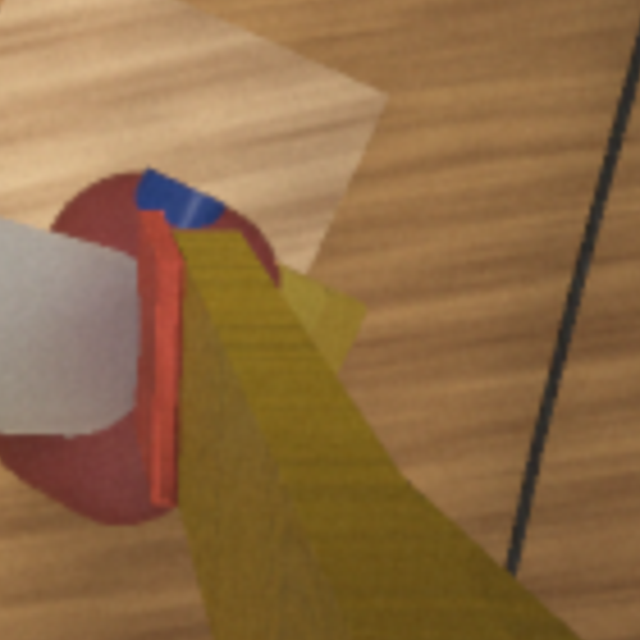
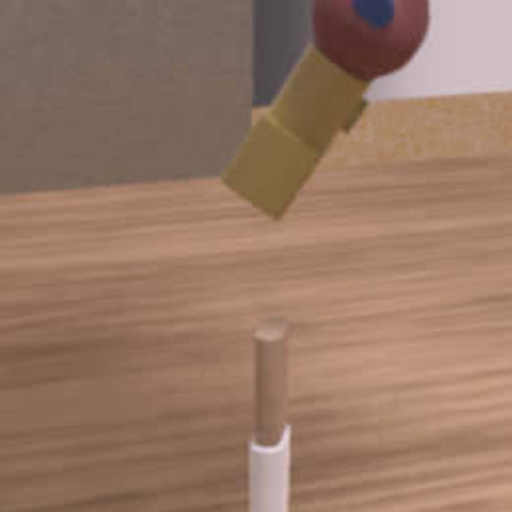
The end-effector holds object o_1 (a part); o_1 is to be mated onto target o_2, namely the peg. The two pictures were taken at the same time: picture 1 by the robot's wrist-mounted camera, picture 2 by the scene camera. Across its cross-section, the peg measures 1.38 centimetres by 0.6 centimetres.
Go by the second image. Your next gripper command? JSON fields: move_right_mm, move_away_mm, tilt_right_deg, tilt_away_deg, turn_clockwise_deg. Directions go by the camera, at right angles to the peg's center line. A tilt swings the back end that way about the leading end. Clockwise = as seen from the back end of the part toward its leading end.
{"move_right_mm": 3.0, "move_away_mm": -5.3, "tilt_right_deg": -31, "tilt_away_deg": 7, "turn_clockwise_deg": -1}
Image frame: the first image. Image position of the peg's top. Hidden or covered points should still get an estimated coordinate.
(206,282)
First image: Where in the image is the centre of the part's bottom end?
(267,370)
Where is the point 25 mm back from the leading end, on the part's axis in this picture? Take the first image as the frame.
(186,357)
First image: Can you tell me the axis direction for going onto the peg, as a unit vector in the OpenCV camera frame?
[-0.05, -0.15, 0.99]
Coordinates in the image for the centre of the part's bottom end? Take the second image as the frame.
(260,188)
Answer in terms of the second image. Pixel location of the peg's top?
(272,328)
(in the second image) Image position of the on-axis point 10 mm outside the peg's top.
(273,284)
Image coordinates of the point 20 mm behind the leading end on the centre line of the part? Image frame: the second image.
(313,107)
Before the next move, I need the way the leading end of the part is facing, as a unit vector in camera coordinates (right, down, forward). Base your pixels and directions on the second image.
[-0.52, 0.68, 0.51]
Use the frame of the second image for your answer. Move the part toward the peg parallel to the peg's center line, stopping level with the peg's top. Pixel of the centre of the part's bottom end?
(258,319)
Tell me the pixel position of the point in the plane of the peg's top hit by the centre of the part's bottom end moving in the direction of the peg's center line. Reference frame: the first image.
(219,328)
